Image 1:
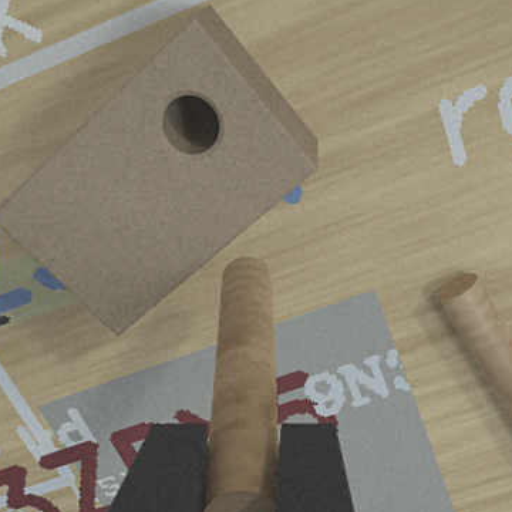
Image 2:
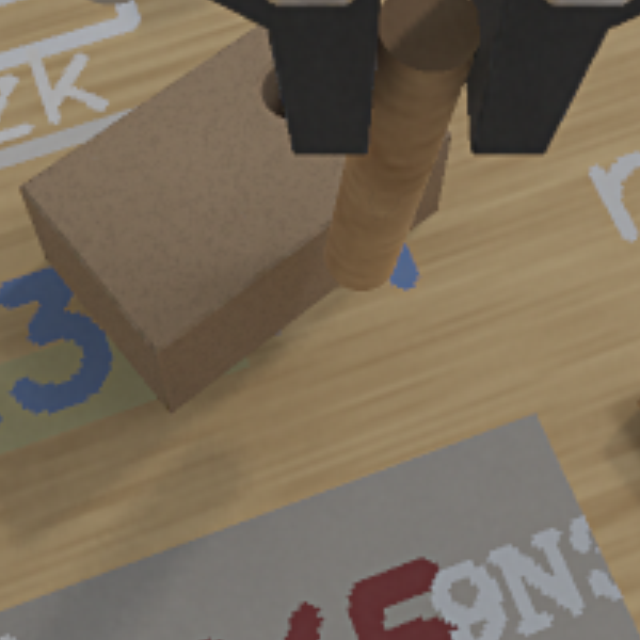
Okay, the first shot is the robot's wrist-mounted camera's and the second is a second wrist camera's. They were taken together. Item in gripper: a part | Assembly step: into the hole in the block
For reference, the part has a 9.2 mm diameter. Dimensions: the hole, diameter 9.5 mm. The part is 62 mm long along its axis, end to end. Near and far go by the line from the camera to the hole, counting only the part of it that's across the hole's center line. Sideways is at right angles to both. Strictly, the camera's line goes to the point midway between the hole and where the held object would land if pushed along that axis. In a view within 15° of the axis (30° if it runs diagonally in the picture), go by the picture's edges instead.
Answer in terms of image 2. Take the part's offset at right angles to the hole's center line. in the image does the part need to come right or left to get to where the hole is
left
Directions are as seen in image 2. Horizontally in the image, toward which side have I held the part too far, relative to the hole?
The right.
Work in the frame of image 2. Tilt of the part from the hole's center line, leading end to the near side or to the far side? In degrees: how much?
5 degrees to the far side
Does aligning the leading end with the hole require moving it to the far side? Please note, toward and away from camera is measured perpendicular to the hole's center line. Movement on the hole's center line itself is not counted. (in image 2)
yes
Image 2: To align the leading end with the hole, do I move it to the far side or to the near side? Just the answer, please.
far side
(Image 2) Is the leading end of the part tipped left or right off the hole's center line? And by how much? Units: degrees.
4 degrees left
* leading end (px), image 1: (247, 280)
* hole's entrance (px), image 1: (190, 126)
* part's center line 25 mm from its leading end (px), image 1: (245, 354)
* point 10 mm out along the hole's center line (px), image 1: (181, 139)
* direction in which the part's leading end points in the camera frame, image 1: [-0.07, -0.60, 0.80]
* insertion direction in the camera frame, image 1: [-0.01, -0.52, 0.86]
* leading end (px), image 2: (360, 256)
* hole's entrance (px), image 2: (295, 87)
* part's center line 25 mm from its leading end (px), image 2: (382, 182)
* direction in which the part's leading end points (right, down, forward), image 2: [-0.06, 0.39, 0.92]
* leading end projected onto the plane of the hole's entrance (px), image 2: (359, 262)
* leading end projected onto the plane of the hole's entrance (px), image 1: (248, 276)
